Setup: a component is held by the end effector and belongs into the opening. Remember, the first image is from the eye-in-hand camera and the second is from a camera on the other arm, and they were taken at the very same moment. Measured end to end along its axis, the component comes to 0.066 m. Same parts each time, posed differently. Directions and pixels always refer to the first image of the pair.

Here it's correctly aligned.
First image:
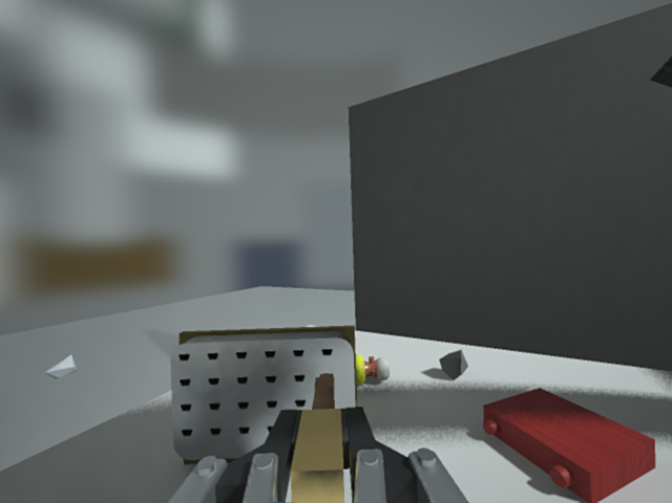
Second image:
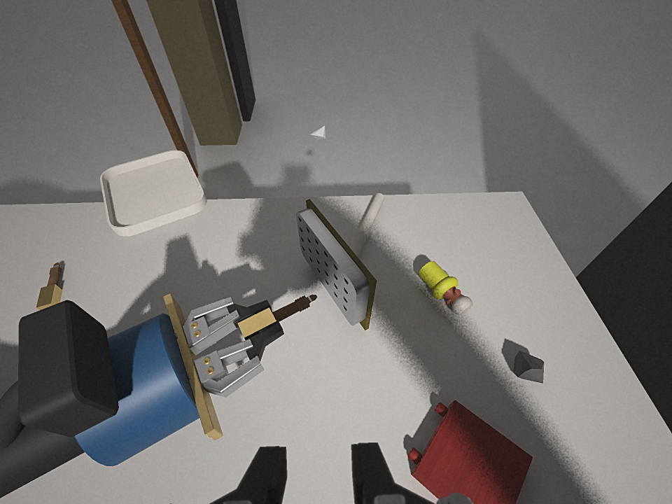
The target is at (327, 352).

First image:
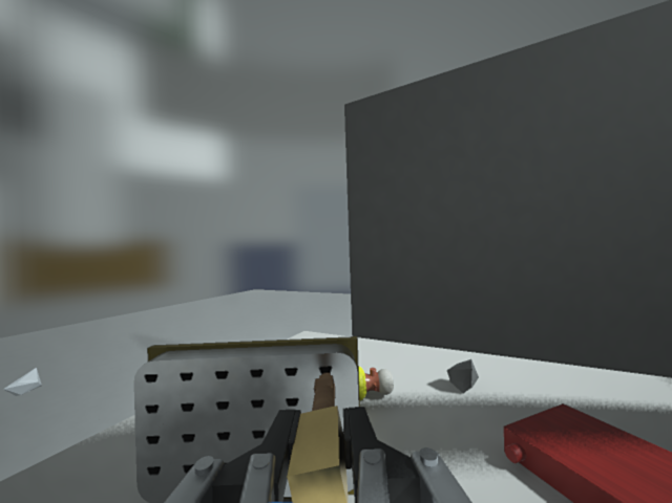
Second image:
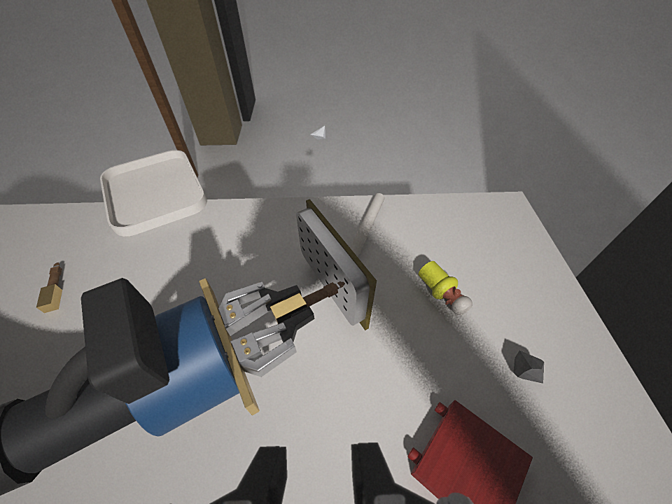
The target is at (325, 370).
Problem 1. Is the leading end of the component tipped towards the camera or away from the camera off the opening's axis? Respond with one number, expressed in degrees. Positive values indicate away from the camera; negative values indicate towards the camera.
-1

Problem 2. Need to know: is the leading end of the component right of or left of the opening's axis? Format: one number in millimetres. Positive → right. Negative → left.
+0.1

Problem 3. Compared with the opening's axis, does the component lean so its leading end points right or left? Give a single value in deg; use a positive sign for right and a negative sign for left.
+1

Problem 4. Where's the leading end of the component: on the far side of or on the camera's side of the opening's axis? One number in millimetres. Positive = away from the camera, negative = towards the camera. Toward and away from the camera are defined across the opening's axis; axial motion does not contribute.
+1.4

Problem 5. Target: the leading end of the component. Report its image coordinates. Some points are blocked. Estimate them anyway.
(325, 374)

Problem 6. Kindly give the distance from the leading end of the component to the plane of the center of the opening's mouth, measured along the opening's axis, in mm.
1.7 mm

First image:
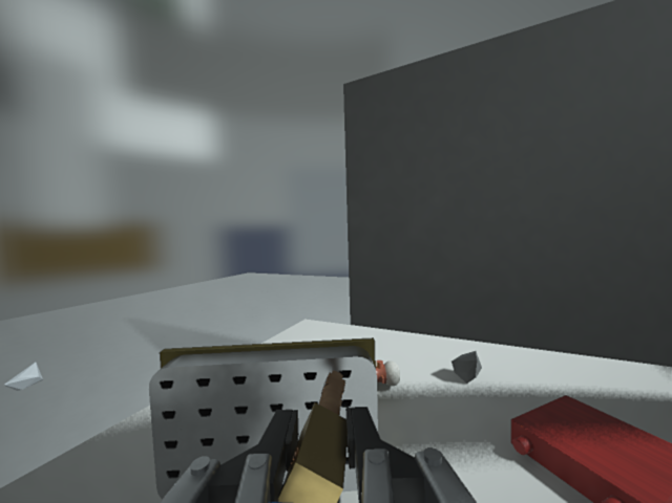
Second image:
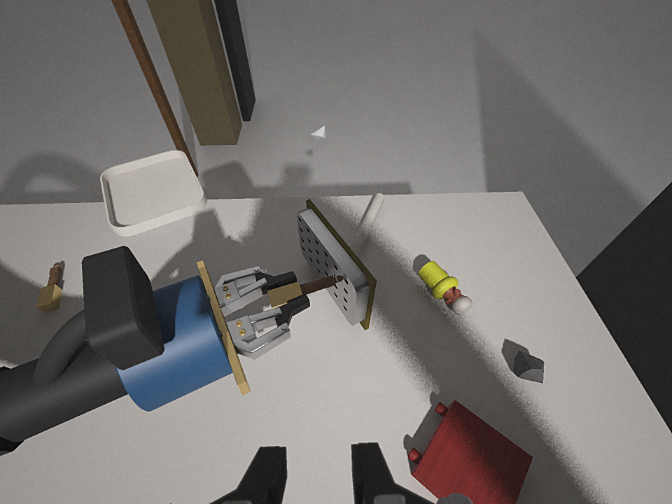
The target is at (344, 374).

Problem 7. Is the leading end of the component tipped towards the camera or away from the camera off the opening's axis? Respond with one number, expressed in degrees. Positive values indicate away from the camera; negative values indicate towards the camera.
+3

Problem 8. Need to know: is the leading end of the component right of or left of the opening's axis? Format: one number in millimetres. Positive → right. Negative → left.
-3.9

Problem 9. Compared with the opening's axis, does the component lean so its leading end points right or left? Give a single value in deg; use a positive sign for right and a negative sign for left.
+9

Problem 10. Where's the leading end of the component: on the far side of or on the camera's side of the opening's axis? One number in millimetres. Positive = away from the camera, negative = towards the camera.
-1.6

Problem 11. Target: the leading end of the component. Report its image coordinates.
(337, 372)

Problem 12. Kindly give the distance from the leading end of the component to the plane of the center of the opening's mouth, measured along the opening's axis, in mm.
0.3 mm

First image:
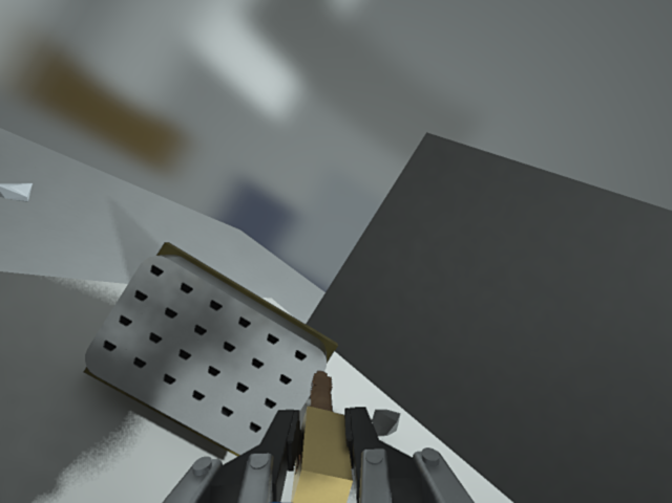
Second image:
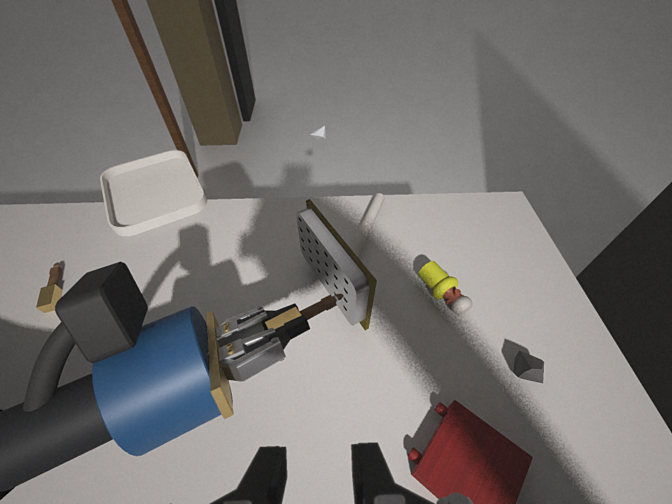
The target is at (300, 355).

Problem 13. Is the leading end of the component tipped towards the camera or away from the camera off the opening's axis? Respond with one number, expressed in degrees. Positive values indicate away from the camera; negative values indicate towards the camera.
0

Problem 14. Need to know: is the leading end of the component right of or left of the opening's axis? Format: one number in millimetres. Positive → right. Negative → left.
+12.1

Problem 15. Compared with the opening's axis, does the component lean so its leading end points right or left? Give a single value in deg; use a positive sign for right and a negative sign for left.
0

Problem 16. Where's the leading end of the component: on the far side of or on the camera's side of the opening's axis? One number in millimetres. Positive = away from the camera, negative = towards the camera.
+2.8

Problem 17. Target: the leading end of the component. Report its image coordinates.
(321, 371)

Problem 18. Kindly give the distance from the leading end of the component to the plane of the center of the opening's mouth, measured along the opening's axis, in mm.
10.8 mm

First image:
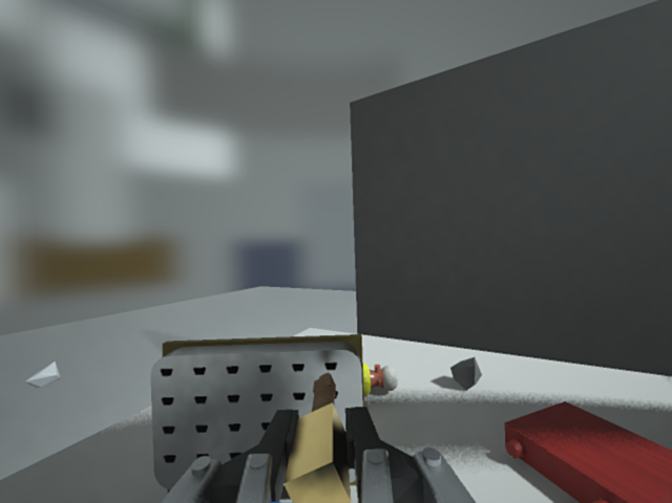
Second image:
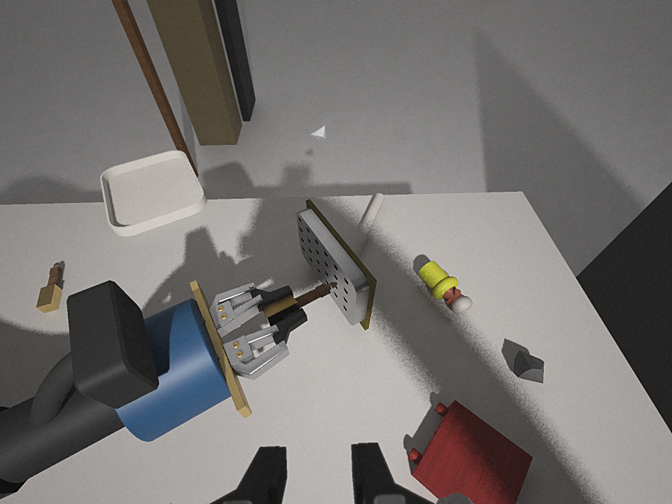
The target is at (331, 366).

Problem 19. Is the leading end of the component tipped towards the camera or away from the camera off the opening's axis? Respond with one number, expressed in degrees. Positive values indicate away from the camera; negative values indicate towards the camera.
0

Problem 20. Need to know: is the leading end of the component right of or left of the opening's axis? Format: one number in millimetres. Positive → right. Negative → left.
-2.7

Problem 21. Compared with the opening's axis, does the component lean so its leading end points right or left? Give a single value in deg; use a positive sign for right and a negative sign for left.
0

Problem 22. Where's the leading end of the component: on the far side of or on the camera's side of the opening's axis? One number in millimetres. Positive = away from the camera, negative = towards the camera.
+0.8

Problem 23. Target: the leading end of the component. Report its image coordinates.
(325, 374)

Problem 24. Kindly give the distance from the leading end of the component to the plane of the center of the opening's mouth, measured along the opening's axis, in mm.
7.8 mm

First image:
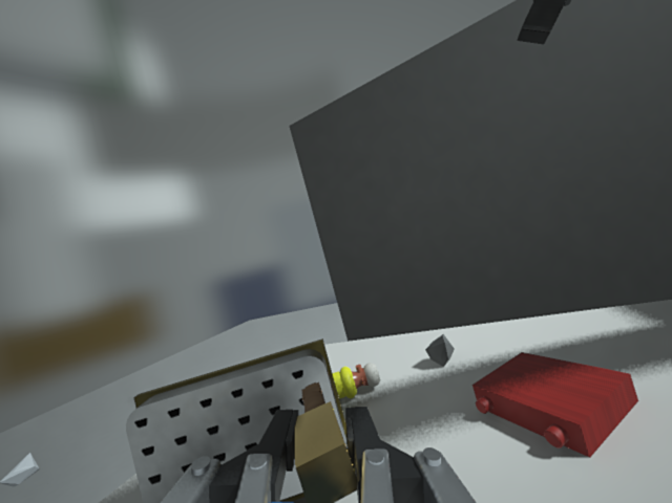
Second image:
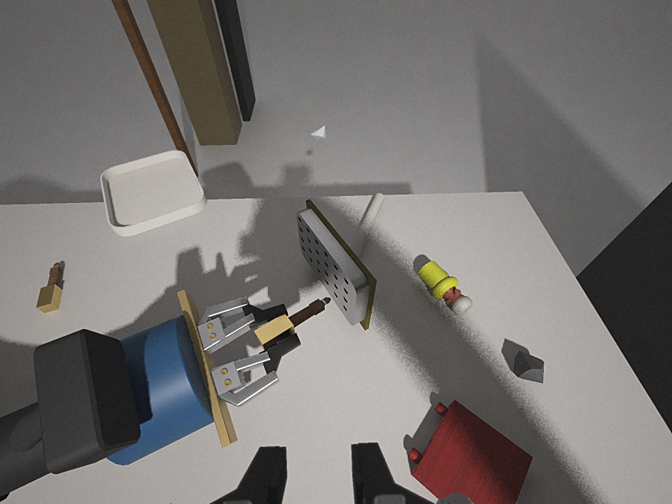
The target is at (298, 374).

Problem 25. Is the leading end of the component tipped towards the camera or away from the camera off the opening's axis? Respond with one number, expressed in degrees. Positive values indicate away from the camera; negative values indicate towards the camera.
+4

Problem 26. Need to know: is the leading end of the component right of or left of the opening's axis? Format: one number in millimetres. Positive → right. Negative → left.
+7.7

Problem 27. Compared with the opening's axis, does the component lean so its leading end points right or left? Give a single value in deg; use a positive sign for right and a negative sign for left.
-4

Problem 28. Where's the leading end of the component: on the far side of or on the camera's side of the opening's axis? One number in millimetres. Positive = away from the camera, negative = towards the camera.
-3.6

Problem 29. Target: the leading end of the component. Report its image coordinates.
(311, 385)

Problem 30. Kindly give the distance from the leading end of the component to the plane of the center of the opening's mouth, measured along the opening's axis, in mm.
20.8 mm
